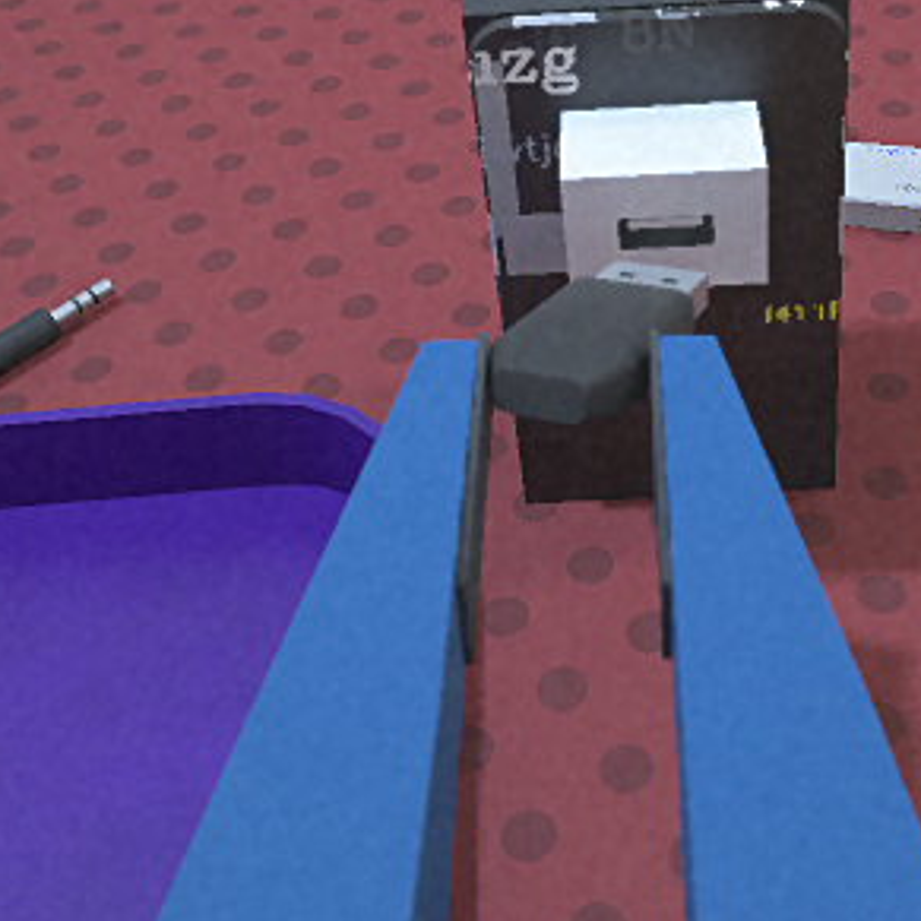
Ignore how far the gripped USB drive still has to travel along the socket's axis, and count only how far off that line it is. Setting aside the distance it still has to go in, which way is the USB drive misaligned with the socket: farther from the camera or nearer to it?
Nearer
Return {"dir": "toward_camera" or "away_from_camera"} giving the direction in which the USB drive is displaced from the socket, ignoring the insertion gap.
{"dir": "toward_camera"}
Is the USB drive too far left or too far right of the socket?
left
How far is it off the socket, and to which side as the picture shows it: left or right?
1.0 mm to the left
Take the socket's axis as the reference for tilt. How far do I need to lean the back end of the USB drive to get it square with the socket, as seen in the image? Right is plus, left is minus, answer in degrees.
17°
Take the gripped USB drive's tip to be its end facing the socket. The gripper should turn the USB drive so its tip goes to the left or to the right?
So the tip goes to the left.
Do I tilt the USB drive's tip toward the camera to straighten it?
Yes.
